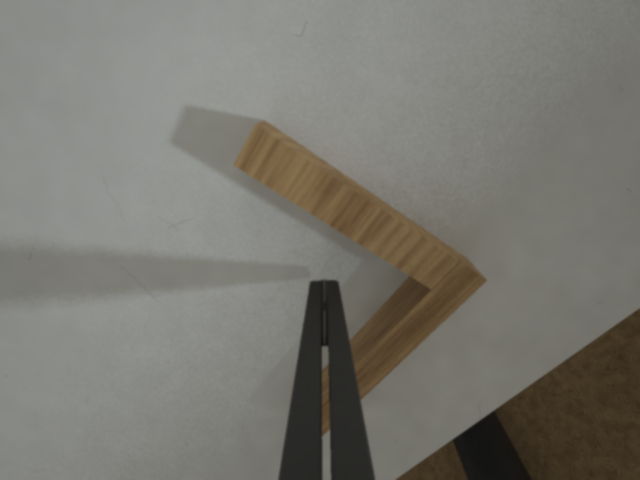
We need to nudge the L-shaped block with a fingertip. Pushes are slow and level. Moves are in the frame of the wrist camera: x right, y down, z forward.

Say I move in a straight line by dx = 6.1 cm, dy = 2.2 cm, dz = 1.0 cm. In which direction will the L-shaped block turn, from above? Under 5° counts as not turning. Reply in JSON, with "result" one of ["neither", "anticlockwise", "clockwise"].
{"result": "neither"}

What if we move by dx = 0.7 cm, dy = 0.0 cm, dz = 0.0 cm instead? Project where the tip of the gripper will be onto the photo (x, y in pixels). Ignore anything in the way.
(336, 284)

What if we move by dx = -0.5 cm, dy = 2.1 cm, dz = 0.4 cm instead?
(314, 320)
